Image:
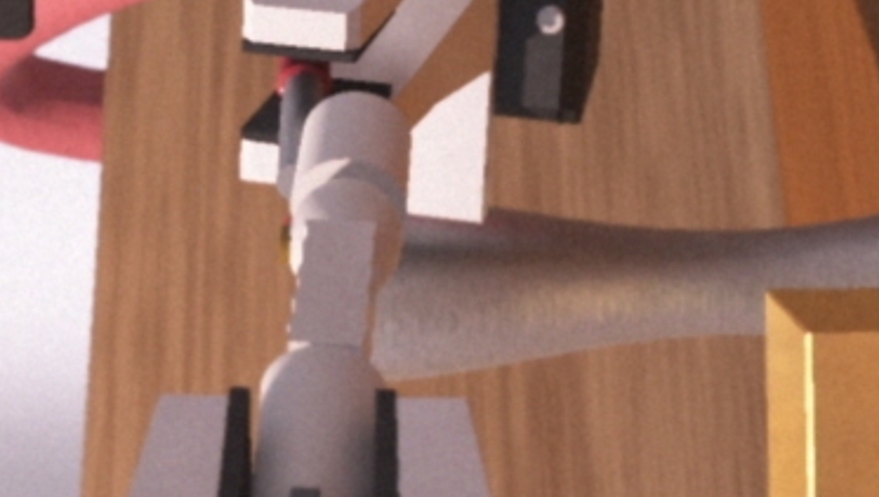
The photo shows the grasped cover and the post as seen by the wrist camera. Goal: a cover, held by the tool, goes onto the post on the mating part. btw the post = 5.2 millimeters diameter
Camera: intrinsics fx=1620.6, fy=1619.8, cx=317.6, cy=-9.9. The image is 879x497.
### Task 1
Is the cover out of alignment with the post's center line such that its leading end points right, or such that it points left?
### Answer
Right
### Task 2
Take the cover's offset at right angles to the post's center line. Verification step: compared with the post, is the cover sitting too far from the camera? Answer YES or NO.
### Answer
NO
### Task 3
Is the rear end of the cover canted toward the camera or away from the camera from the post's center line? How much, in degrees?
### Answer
Away, 1°
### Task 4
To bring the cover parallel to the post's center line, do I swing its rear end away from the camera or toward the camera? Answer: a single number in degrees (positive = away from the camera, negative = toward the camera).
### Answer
-1
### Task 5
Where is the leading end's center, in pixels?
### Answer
(357, 137)
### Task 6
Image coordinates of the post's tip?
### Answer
(298, 182)
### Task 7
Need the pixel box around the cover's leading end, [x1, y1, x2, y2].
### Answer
[304, 90, 412, 182]
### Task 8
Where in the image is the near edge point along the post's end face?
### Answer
(298, 163)
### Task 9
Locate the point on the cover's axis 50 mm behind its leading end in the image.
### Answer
(315, 468)
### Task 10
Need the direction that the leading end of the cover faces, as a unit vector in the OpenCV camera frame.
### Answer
[0.09, -0.46, 0.88]
